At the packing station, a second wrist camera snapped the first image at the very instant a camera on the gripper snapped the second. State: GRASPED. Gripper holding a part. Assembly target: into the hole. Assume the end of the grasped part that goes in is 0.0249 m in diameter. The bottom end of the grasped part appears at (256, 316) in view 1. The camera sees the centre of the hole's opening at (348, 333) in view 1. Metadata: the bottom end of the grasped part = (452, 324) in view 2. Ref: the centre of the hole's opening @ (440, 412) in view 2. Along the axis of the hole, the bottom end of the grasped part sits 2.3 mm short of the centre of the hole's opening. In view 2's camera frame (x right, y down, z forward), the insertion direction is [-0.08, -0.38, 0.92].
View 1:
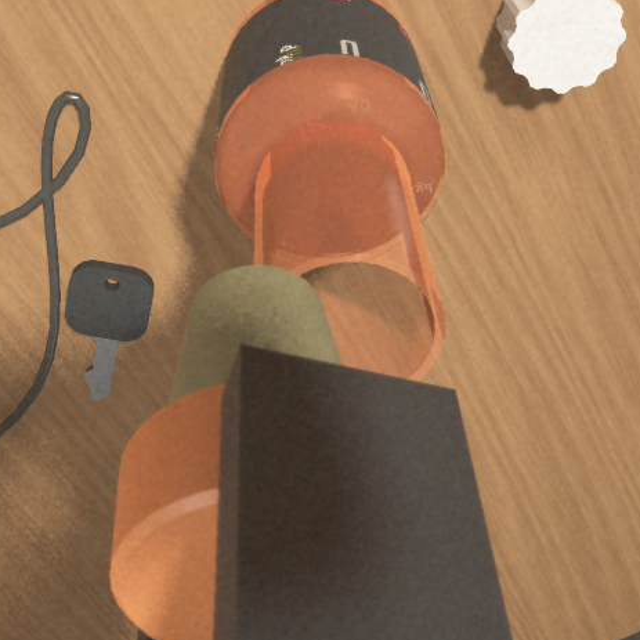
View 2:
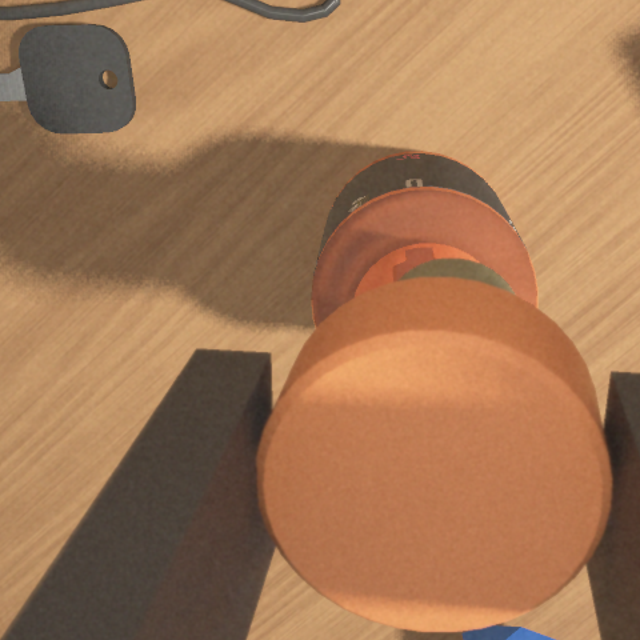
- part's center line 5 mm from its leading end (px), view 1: (257, 341)
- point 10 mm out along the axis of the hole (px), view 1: (353, 377)
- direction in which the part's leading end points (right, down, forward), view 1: [-0.01, -0.62, 0.78]
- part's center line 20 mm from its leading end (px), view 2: (444, 390)
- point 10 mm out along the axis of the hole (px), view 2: (444, 443)
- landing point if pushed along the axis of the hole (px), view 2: (451, 319)
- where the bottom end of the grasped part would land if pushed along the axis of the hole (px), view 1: (256, 307)
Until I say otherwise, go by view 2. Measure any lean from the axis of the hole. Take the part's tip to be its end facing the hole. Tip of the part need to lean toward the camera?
No
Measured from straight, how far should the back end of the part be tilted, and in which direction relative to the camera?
3°, toward the camera
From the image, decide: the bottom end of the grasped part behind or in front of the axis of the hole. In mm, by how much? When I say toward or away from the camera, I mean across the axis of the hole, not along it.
in front, 13.9 mm
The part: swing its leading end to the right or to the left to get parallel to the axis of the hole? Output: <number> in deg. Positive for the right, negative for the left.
-7
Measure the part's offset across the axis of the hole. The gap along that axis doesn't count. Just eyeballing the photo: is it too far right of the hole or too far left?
It's too far right.
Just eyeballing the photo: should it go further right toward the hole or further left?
It should go further left.
